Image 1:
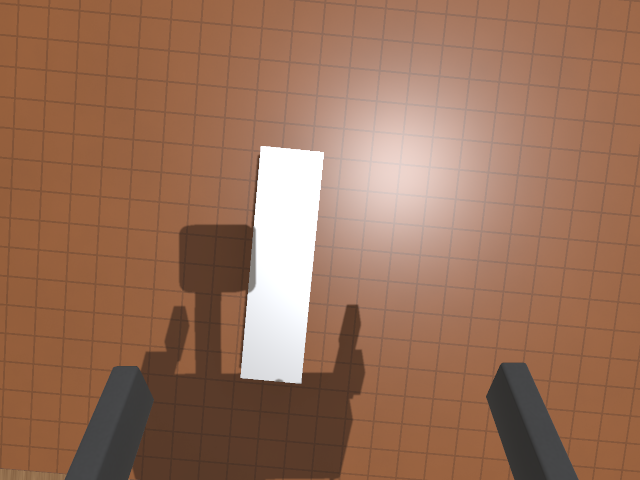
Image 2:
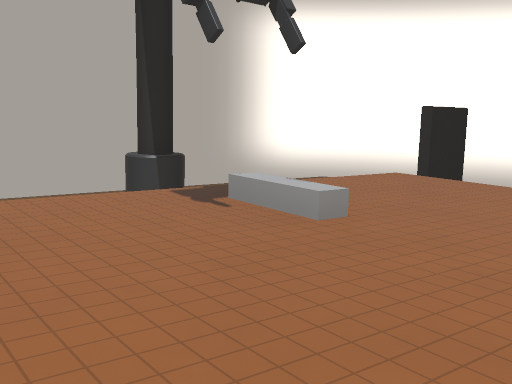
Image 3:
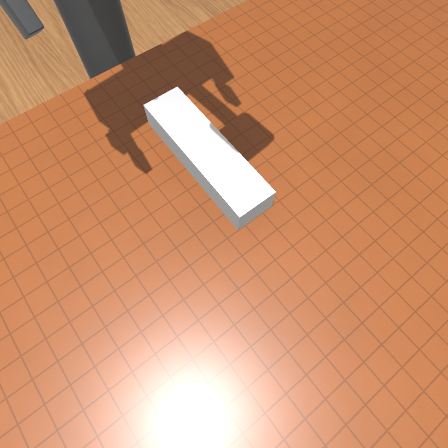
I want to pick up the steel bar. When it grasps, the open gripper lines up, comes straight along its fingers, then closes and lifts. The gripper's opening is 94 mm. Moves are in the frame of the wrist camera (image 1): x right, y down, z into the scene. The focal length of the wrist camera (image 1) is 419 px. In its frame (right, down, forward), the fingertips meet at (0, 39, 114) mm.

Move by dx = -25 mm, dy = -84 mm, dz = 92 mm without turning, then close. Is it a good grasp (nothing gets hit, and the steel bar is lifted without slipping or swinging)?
No
